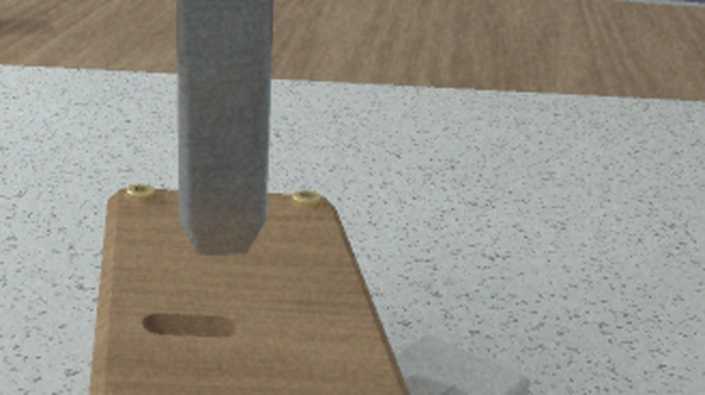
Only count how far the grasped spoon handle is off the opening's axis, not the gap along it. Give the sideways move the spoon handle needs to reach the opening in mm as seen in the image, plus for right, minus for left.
-2.9 mm
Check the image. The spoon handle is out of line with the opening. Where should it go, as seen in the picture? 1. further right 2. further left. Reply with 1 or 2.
2
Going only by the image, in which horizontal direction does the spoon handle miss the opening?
Rightward
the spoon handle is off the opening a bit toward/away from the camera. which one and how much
toward, 2.7 mm
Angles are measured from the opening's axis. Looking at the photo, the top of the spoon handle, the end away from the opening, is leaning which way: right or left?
left
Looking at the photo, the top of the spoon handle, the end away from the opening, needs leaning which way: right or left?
right
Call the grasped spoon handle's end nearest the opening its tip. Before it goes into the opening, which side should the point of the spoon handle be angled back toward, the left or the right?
It should be angled back toward the left.
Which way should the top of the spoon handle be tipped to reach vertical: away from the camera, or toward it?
toward
